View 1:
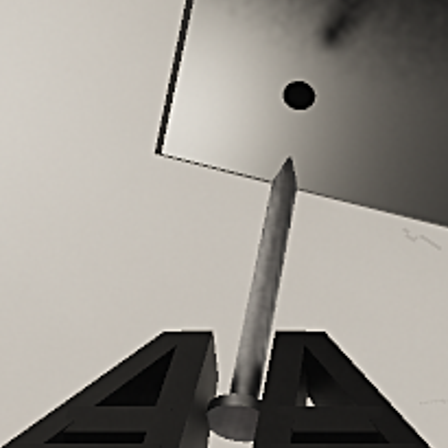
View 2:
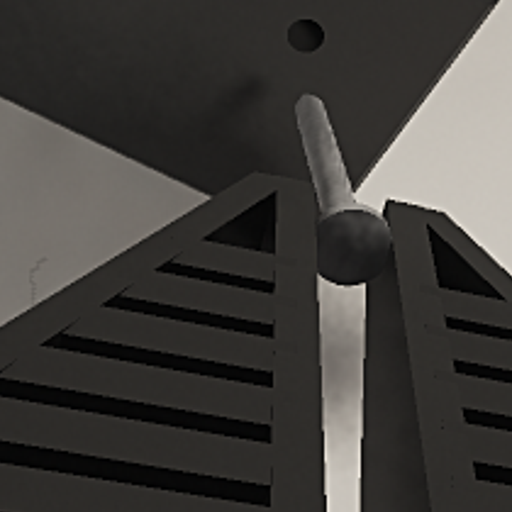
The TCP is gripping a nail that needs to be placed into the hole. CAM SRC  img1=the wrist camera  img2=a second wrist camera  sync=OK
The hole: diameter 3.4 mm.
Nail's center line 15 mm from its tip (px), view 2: (325, 161)
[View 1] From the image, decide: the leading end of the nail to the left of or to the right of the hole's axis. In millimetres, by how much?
0.1 mm right
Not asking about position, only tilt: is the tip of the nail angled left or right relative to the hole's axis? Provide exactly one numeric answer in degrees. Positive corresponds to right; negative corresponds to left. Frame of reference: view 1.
+1
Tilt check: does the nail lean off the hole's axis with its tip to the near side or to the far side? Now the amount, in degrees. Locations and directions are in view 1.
14° to the near side
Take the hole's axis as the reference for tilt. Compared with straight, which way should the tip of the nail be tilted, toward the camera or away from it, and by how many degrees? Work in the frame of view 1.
Away from the camera, 14°
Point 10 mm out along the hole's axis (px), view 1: (291, 142)
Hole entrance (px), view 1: (299, 95)
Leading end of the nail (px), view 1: (289, 158)
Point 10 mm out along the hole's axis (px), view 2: (303, 92)
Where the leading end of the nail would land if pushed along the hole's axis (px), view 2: (307, 28)
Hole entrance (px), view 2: (305, 35)
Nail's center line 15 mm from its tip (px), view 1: (266, 277)
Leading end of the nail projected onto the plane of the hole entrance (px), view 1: (299, 102)
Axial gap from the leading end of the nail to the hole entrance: 11.7 mm
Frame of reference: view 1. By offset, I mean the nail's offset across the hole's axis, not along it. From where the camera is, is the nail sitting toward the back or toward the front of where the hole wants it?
back
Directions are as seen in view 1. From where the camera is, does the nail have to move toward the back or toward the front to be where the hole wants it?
front
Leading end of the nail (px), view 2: (305, 95)
